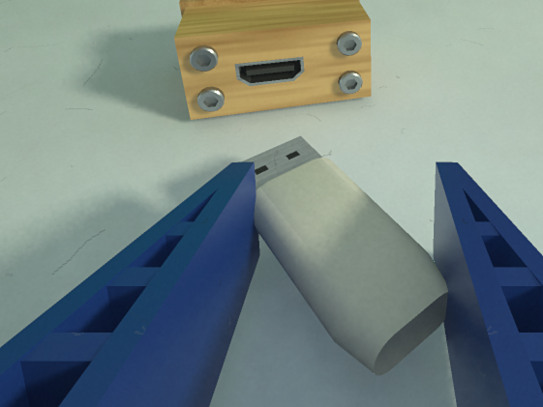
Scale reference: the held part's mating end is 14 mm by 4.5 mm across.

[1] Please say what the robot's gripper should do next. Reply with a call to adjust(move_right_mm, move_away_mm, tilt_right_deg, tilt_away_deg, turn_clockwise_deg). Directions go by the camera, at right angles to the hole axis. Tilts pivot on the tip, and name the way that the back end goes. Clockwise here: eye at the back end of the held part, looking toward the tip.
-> adjust(1.7, -3.0, -25, -1, 0)
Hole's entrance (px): (270, 72)
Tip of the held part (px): (267, 159)
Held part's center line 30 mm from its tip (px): (367, 274)
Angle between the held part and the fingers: 41°
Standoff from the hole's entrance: 0.0289 m
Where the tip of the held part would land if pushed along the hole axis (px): (264, 83)
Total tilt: 25°
